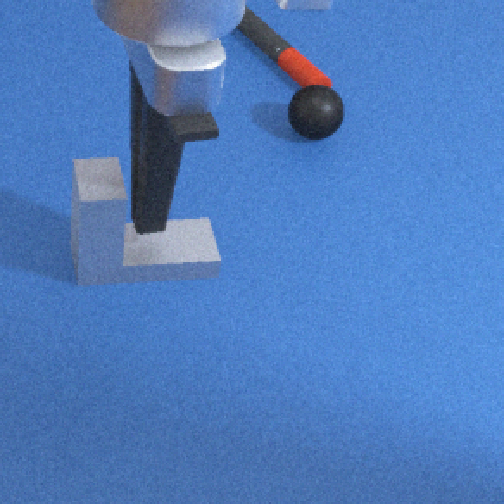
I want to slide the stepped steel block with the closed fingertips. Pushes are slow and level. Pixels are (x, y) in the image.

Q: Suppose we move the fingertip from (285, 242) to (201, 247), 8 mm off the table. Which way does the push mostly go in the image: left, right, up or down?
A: left

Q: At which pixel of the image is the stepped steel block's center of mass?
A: (119, 231)

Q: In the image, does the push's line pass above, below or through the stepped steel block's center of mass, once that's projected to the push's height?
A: Through it

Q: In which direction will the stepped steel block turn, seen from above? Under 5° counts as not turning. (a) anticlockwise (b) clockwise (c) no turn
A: c
